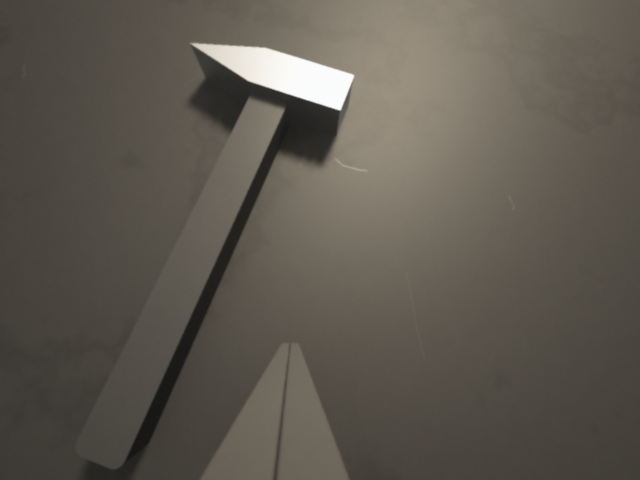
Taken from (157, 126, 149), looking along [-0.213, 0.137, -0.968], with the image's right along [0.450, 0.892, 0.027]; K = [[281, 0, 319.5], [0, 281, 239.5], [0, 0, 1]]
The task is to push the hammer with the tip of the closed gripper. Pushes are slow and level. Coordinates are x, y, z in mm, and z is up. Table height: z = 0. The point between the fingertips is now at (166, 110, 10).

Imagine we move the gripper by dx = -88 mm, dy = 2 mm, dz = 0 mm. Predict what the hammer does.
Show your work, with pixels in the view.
The push goes from (290, 346) to (223, 188).
In the view, it goes mostly up.
The center of mass is at (276, 105).
The push's line passes left of the center of mass.
Pushing up, left of the center of mass, turns it clockwise.
Answer: It slides, and turns clockwise by about 15° (seen from above).

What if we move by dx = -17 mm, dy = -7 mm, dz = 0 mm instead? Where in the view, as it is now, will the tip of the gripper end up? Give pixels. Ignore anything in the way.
(261, 319)
